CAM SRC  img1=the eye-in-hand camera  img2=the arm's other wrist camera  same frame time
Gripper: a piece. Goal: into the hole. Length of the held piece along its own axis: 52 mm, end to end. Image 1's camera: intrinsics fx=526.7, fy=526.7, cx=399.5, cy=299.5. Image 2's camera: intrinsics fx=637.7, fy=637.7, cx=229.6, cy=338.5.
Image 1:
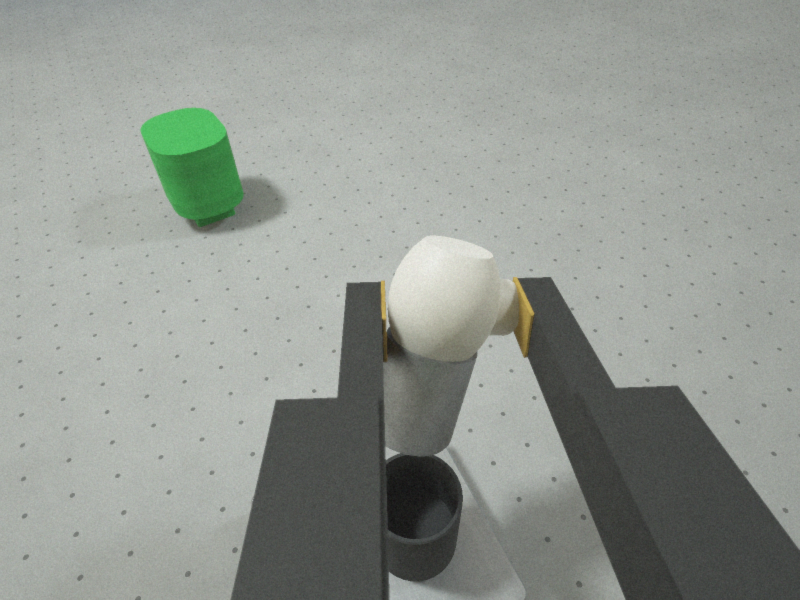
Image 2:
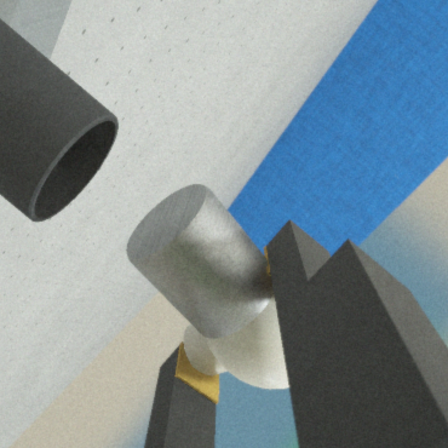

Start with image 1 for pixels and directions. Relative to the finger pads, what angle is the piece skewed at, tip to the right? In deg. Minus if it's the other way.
-14
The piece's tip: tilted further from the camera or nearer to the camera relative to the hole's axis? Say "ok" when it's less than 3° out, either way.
nearer
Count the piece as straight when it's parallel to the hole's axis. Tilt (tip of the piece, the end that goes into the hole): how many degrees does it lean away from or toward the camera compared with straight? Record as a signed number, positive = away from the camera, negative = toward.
-26°
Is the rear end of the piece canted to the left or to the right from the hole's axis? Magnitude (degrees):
right, 14°
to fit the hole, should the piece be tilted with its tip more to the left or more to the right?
right
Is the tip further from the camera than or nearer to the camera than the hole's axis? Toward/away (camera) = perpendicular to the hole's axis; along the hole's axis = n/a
further
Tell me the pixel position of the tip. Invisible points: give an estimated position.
(407,429)
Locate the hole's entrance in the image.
(414,494)
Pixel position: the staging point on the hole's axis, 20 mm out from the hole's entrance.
(414,460)
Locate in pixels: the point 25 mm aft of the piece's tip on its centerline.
(430,347)
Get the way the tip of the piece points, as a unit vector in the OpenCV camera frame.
[-0.23, 0.92, 0.33]
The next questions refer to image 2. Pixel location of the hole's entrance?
(76,170)
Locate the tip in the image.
(165,220)
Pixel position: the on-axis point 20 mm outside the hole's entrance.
(152,234)
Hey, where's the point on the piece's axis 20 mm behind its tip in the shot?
(219,281)
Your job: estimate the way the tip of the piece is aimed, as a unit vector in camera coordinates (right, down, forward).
[-0.58, -0.61, -0.53]
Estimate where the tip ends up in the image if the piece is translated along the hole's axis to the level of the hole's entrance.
(97,163)
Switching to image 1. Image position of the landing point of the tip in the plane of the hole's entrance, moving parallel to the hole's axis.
(408,463)
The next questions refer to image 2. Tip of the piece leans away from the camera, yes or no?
No
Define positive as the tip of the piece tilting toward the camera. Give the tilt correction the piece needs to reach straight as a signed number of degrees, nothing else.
-29
